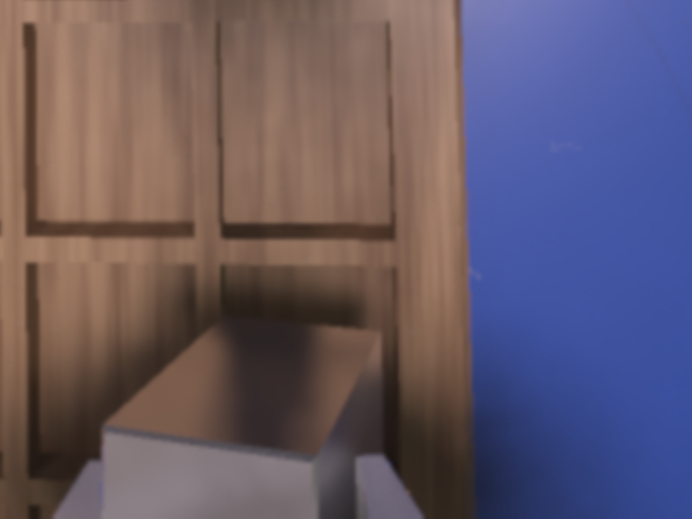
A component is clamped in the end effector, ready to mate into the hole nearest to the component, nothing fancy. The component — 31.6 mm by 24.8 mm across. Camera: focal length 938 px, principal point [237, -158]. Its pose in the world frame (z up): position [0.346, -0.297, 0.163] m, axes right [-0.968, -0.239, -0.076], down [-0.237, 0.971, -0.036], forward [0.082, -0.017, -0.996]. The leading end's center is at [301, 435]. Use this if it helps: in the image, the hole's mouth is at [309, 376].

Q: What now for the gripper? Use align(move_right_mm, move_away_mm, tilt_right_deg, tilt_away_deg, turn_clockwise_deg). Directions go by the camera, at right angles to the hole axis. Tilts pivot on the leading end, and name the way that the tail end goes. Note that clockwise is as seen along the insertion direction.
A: align(1.2, -4.3, 13, 10, 0)

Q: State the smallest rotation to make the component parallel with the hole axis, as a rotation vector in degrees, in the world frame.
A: [-6, -15, 0]

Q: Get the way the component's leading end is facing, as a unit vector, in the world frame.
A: [-0.25, 0.11, -0.96]
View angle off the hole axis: 27.5°
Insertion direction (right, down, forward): [0.08, 0.04, 1.00]
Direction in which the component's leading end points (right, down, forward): [0.29, 0.20, 0.94]
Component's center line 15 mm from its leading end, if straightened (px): [301, 501]
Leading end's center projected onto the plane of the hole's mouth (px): [302, 403]
